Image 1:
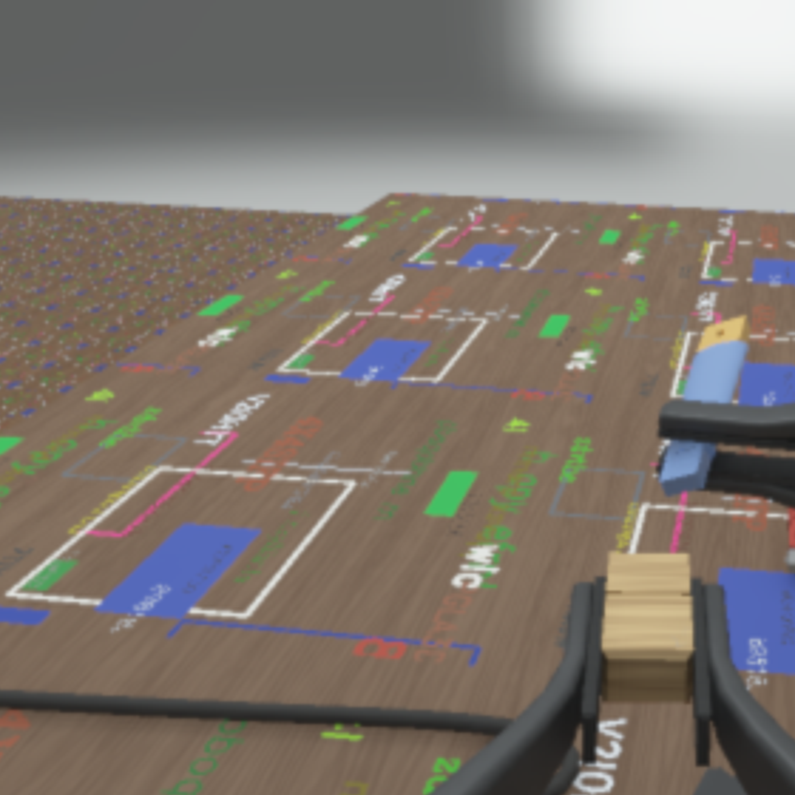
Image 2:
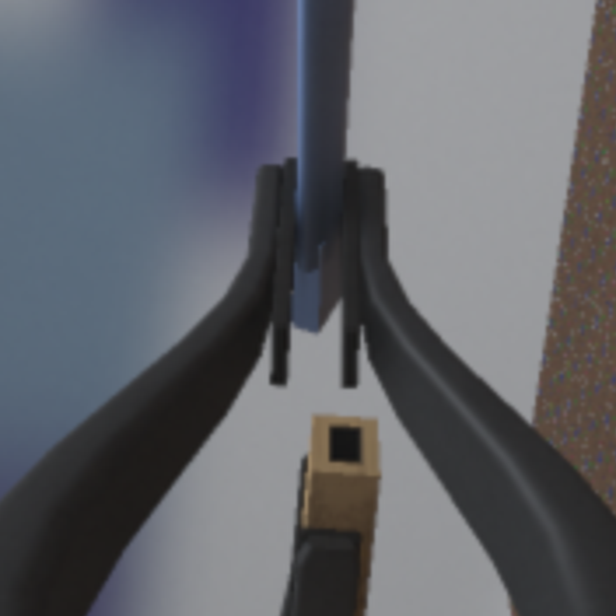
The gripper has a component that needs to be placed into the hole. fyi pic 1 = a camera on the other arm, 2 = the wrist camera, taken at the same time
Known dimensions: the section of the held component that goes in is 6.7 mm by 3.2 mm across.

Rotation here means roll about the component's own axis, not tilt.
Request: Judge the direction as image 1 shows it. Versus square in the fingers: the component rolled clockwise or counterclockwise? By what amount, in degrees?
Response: 22° counterclockwise

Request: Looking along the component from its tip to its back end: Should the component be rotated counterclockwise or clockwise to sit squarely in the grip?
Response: clockwise

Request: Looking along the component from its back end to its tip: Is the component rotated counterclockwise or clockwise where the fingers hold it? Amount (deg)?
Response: 22° clockwise

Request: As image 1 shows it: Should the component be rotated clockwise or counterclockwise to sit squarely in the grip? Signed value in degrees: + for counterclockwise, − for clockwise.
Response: -22
